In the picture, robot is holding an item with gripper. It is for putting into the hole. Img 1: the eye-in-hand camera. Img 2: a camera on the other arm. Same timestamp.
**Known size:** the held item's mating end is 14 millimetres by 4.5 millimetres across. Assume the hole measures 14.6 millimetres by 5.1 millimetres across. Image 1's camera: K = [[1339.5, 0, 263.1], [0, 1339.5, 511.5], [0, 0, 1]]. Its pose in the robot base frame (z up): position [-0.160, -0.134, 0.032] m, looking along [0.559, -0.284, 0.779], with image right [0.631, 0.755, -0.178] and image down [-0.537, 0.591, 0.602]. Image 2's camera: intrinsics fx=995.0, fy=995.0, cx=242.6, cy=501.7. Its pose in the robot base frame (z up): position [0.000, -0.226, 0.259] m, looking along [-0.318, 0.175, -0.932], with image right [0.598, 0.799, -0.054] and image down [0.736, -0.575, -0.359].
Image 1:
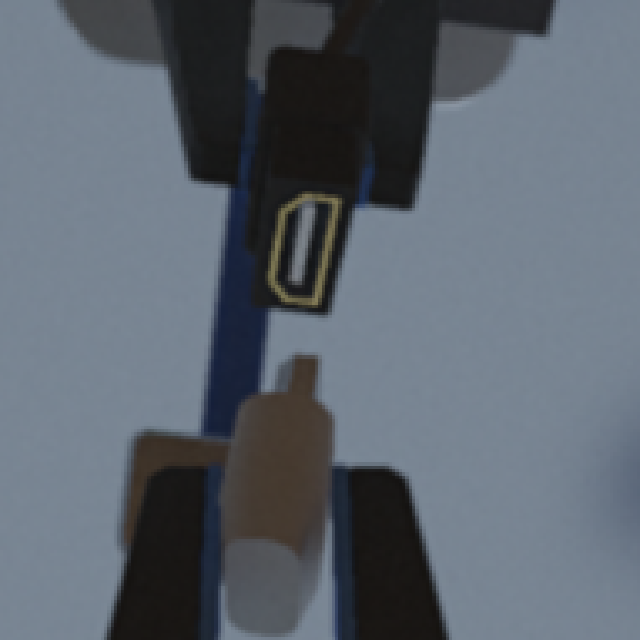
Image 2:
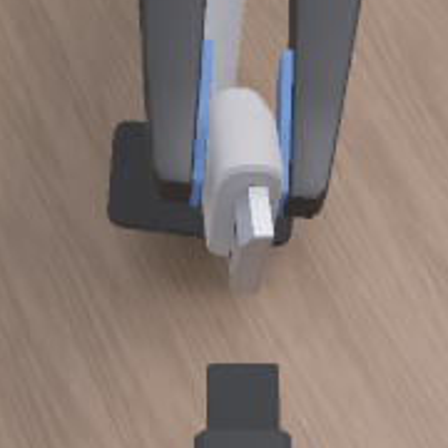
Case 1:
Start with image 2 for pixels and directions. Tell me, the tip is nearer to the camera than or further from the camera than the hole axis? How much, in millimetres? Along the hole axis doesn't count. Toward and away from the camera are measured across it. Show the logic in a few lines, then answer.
Image 2: tip at (250, 267), hole at (243, 397)
Image 1: tip at (298, 399), hole at (301, 250)
Let g be the gap along the axis, d the offset away from image 2's camera, and s the offset to the right in image 2
s ≈ 1.2 mm
In image 2 it looks 18.7 mm out along the axis: 0.88 g - 0.47 d = 18.7
In image 1 it looks 16.0 mm out along the axis: 0.64 g - 0.76 d + 0.09 s = 16.0
Solving: g = 18.3 mm, d = -5.5 mm
Answer: Nearer, 5.5 mm
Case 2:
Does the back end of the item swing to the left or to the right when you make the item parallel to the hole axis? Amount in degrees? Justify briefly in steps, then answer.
Tip at (250, 267)
20 mm back along its center line: (236, 157)
If it were straight, that would be at (250, 157)
The difference has a component of 13.7 px to the left
At about 6.57 px/mm, that's 13.7 / 6.57 = 2.1 mm
Its back end leans asin(2.1 / 20) = 6° that way, so its tip points to the right
Answer: Right, 6°
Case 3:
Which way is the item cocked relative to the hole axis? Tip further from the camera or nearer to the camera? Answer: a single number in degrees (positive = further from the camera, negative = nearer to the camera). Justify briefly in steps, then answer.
Tip at (250, 267)
20 mm back along its center line: (236, 157)
If it were straight, that would be at (250, 157)
The difference has a component of 0.3 px further from the camera
At about 4.56 px/mm, that's 0.3 / 4.56 = 0.1 mm
Its back end leans asin(0.1 / 20) = 0° that way
Answer: 0
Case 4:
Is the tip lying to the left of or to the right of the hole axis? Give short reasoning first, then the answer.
Tip at (250, 267), hole at (243, 397)
Gap along the axis ≈ 18.2 mm
Pushed straight in, it lands at (251, 378)
Its miss has a component of 8.2 px to the right
Scale that way ≈ 7.12 px/mm
Offset = 8.2 / 7.12 = 1.2 mm
Answer: Right
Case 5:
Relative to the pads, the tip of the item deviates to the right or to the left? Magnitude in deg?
Right, 8°
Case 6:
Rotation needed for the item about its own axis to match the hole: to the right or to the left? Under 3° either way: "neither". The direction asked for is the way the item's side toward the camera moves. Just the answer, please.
Left
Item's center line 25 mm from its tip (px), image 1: (263, 580)
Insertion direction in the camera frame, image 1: [0.05, -0.78, 0.63]
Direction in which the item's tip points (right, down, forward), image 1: [0.15, -0.76, 0.64]
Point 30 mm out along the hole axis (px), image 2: (243, 224)
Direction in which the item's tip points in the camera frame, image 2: [0.10, 0.92, -0.37]
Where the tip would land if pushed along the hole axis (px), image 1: (304, 287)
